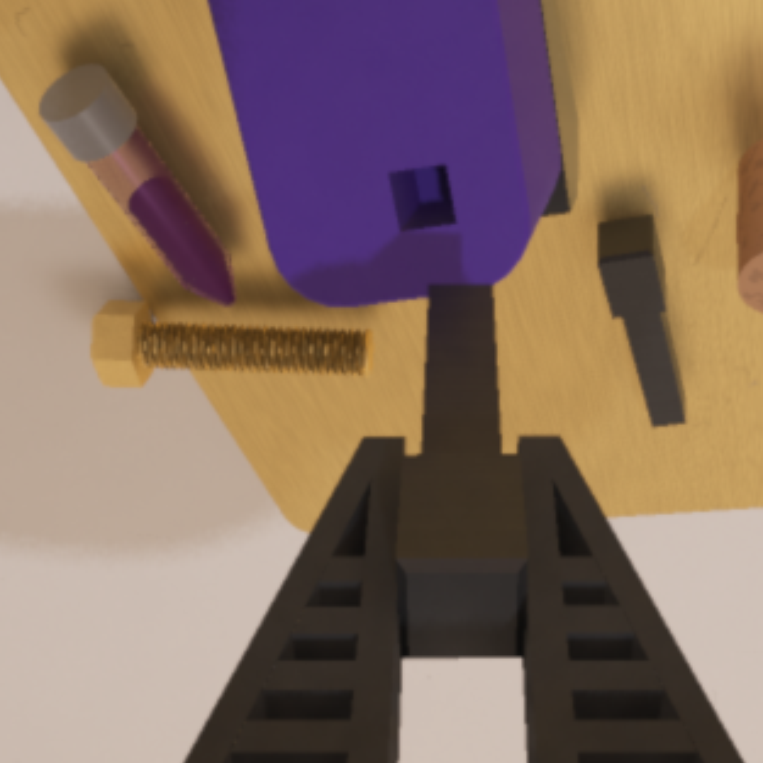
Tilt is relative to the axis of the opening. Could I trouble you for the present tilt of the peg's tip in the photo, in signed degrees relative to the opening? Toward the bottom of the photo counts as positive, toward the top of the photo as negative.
-6°
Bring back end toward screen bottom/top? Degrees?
Toward screen top, 6°
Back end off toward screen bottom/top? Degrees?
Toward screen bottom, 6°
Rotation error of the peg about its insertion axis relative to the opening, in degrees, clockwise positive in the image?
+11
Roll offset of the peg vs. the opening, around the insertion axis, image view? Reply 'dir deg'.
cw 11
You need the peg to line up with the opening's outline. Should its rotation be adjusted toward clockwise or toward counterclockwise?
It should be adjusted toward counterclockwise.
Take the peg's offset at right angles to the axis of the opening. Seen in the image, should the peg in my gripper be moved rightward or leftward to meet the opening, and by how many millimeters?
Leftward, 10.9 mm
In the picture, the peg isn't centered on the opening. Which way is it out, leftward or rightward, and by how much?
Rightward, 10.9 mm
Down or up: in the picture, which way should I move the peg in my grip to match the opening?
up
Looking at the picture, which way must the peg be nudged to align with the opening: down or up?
Up
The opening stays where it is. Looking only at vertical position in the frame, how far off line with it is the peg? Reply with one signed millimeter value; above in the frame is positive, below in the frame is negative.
-8.4 mm
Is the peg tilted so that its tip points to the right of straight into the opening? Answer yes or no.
no
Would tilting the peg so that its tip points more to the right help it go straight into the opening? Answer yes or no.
yes
